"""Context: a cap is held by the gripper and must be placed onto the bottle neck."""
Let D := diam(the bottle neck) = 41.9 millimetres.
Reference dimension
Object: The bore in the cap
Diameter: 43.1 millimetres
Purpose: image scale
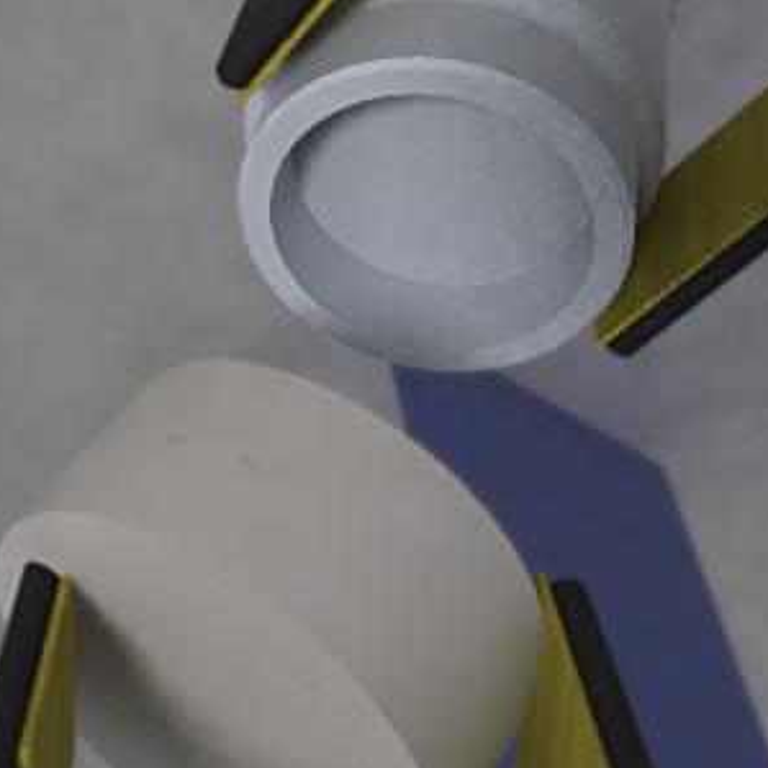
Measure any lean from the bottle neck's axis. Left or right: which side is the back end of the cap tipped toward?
Left
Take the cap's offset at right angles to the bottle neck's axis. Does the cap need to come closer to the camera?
Yes.
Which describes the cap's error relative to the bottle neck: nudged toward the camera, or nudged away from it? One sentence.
It's nudged away from the camera.
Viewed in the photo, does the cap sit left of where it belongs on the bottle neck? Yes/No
Yes
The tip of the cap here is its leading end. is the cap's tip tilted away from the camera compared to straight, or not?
no
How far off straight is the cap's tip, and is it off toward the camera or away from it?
5°, toward the camera
